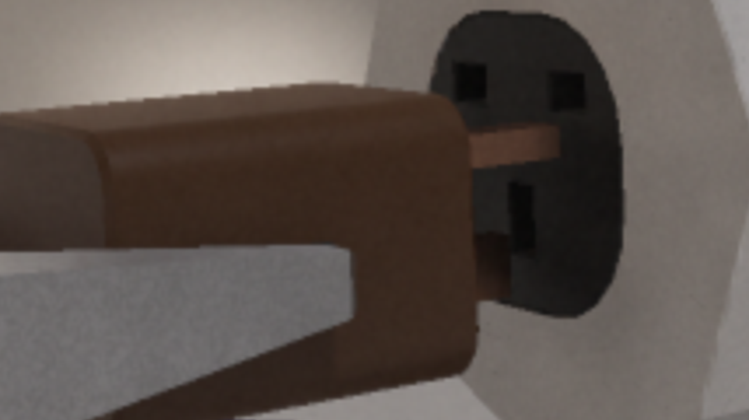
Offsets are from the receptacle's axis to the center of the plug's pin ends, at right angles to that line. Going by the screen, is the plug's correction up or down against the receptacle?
The correction is up on the screen.
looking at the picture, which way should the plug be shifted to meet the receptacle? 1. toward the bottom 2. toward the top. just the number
2
